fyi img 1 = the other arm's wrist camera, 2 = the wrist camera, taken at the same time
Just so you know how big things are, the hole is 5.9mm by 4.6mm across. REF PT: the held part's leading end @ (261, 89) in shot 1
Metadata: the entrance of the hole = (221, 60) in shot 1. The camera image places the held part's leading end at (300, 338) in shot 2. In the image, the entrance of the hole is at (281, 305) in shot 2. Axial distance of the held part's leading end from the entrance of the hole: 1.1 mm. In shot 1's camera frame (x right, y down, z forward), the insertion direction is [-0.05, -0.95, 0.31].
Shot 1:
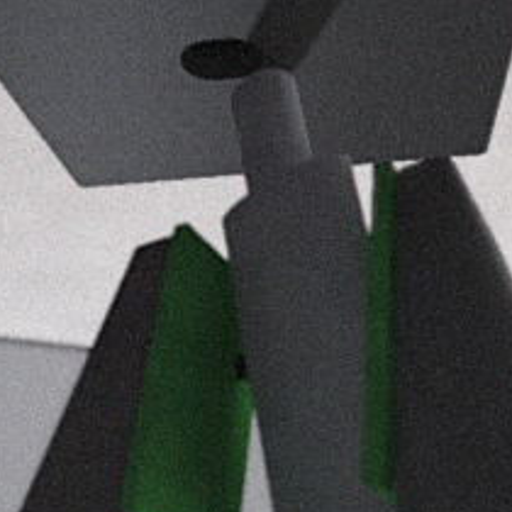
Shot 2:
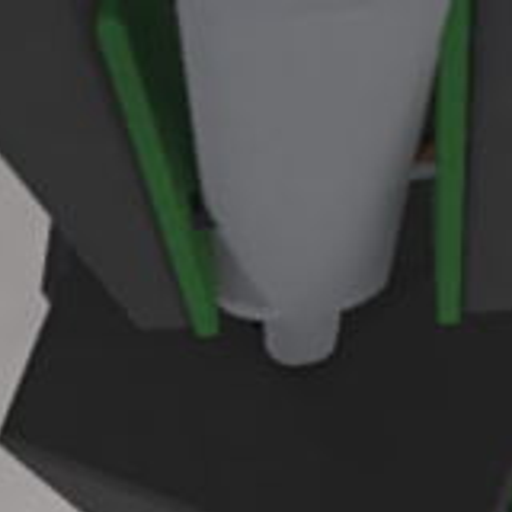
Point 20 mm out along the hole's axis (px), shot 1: (225, 327)
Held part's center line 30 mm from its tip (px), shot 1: (346, 498)
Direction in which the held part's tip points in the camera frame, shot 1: [-0.19, -0.93, 0.33]
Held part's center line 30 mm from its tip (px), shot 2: (314, 69)
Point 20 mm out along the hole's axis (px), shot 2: (232, 133)
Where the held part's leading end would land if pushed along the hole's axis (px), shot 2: (302, 345)
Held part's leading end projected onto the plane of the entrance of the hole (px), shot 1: (261, 76)

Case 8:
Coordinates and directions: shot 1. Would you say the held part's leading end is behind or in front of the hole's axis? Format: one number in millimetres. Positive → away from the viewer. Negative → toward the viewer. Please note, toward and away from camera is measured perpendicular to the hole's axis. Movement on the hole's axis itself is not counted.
2

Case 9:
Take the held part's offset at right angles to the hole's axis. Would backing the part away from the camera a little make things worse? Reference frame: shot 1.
Yes

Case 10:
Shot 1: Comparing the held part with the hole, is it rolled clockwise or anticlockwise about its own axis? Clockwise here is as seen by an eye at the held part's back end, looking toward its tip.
Anticlockwise

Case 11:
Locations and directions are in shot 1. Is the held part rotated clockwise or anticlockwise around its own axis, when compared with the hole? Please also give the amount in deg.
Anticlockwise, 33 deg

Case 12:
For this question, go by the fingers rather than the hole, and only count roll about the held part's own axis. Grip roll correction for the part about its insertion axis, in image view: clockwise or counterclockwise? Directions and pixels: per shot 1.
clockwise

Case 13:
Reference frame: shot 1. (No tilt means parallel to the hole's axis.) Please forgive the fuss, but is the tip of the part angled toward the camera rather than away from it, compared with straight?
No

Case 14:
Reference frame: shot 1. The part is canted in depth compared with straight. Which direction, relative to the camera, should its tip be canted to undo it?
Toward the camera

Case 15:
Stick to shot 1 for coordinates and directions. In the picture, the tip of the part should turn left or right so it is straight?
right

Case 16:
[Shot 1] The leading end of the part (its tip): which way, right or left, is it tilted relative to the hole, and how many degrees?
Left, 8°
